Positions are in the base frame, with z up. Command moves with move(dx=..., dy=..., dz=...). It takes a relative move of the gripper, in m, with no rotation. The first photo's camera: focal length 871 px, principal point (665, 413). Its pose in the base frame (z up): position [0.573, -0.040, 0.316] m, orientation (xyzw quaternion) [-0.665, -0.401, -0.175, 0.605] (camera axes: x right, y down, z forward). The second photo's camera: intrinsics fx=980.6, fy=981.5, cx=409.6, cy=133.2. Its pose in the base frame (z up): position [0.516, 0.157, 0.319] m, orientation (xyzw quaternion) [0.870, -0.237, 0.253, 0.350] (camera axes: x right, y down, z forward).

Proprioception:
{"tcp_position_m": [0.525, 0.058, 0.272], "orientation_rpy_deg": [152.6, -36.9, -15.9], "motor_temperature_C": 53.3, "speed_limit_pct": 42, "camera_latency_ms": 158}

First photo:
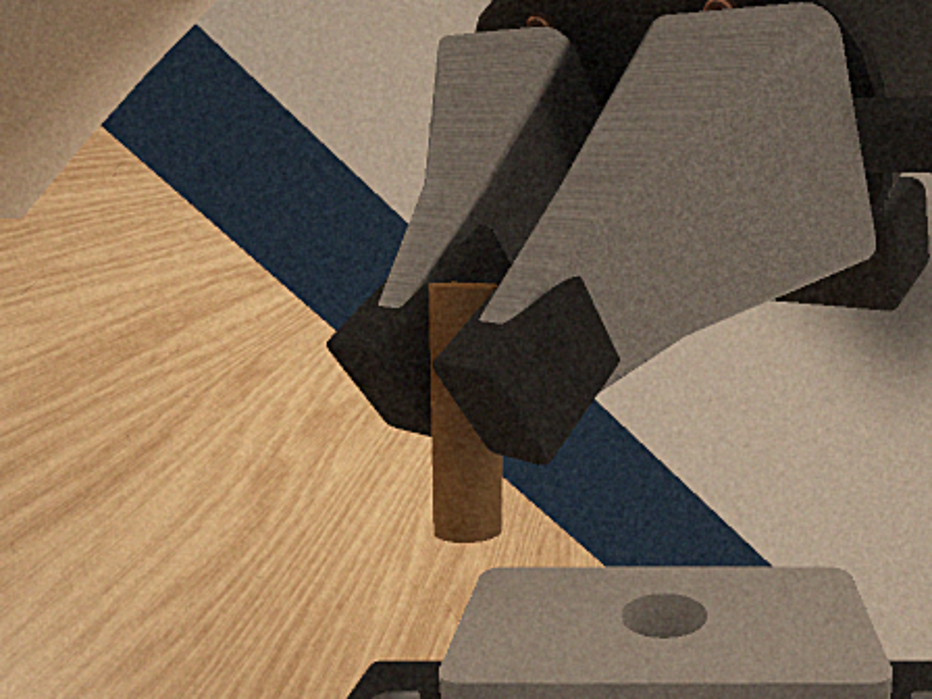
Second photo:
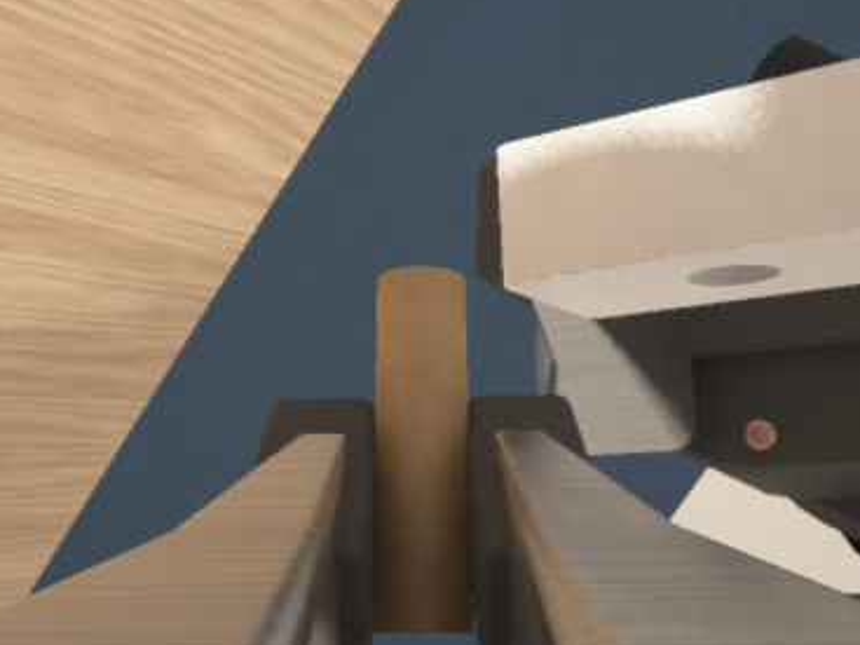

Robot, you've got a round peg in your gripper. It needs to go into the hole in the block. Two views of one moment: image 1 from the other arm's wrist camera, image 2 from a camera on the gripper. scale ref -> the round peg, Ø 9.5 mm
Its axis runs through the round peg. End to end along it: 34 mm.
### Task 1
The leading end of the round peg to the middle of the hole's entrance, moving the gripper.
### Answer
move(dx=0.028, dy=-0.010, dz=0.019)
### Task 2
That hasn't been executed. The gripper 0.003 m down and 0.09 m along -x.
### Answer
move(dx=-0.090, dy=0.000, dz=-0.003)
